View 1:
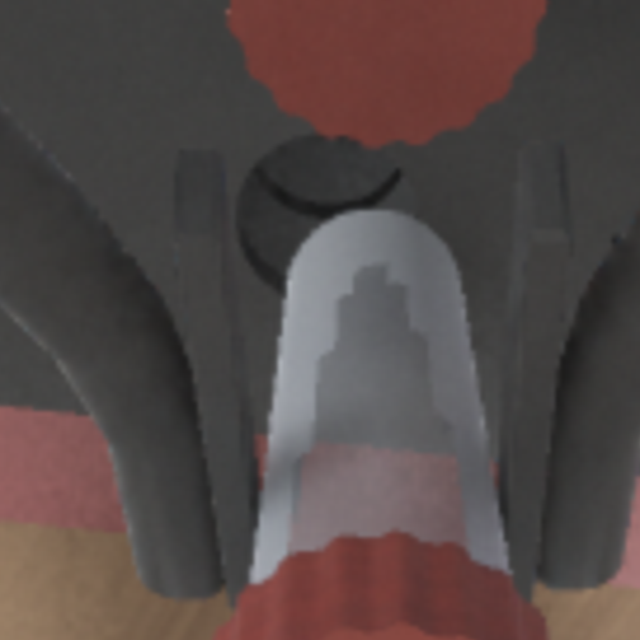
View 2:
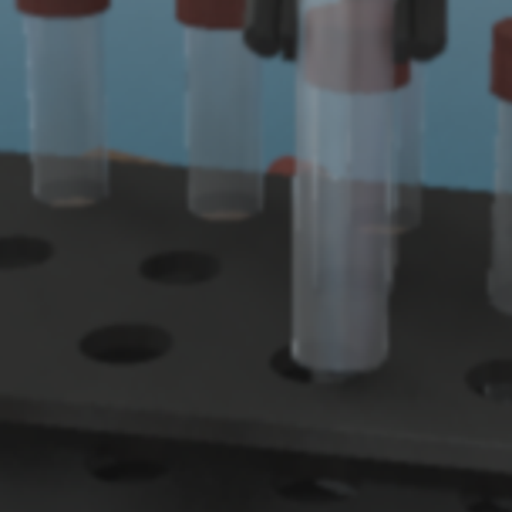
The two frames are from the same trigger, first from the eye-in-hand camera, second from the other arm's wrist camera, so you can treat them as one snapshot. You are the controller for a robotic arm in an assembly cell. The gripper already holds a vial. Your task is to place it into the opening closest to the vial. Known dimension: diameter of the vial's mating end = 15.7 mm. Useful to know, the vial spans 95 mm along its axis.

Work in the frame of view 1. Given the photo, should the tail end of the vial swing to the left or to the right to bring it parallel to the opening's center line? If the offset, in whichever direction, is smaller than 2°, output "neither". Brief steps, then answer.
Leading end at (374, 291)
50 mm back along its center line: (378, 484)
If it were straight, that would be at (382, 560)
The difference has a component of 4.1 px to the left
At about 14.46 px/mm, that's 4.1 / 14.46 = 0.3 mm
Its tail end leans asin(0.3 / 50) = 0° that way
Answer: neither

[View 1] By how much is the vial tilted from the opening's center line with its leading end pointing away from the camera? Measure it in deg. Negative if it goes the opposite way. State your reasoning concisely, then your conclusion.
If it were straight, the vial would be seen about 22° from end-on
It's seen about 15° from end-on
Its tail end leans 22 - 15 = 7° nearer to the camera, so its leading end points further from the camera
Answer: 7

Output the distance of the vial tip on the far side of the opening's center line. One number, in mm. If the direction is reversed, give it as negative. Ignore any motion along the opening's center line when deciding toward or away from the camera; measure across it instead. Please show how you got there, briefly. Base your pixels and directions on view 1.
View 1: leading end at (374, 291), opening at (326, 221)
View 2: leading end at (340, 360), opening at (317, 361)
Let g be the gap along the axis, d the offset away from view 1's camera, and s the offset to the right in view 1
s ≈ 4.2 mm
In view 1 it looks 6.2 mm out along the axis: 0.34 g + 0.94 d - 0.03 s = 6.2
In view 2 it looks 0.3 mm out along the axis: 0.89 g - 0.45 d - 0.03 s = 0.3
Solving: g = 3.3 mm, d = 5.5 mm
Answer: 5.5

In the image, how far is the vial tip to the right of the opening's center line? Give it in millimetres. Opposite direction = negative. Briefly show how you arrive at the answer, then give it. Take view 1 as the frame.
Leading end at (374, 291), opening at (326, 221)
Gap along the axis ≈ 3.2 mm
Pushed straight in, it lands at (373, 278)
Its miss has a component of 46.4 px to the right
Scale that way ≈ 10.97 px/mm
Offset = 46.4 / 10.97 = 4.2 mm
Answer: 4.2
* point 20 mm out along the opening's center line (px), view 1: (325, 305)
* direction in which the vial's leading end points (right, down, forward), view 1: [-0.03, -0.40, 0.92]
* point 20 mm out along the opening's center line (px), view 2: (318, 254)
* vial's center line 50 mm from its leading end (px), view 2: (345, 67)
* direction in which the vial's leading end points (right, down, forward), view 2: [-0.03, 0.97, 0.24]
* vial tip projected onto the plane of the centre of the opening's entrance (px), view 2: (339, 377)
